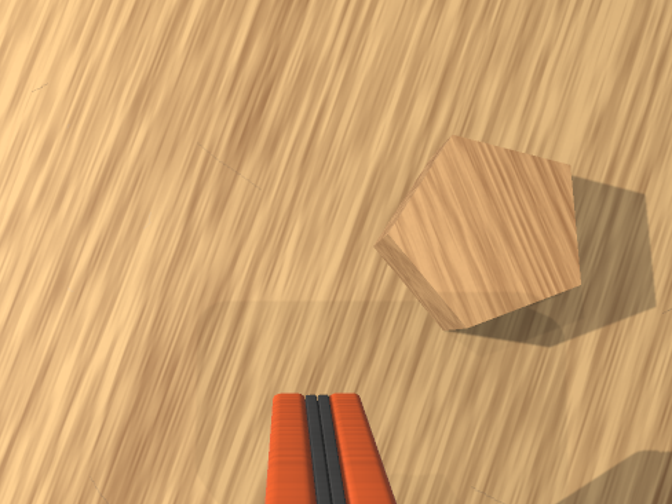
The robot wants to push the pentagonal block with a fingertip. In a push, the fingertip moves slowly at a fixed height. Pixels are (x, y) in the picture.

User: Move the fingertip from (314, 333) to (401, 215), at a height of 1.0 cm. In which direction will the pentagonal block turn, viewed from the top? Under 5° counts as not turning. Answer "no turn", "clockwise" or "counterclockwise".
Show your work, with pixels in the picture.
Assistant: In the picture, it goes mostly up.
The center of mass is at (477, 235). Projected to the push's height, it's at (481, 233).
The push's line passes left of the center of mass.
Pushing up, left of the center of mass, turns it clockwise.
Answer: clockwise
